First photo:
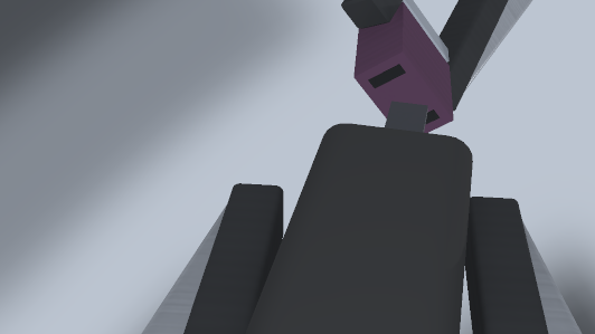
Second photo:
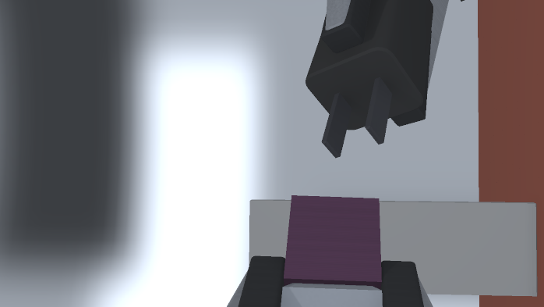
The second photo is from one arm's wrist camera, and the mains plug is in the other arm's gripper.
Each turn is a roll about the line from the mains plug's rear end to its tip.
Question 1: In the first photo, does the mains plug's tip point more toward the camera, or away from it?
Away
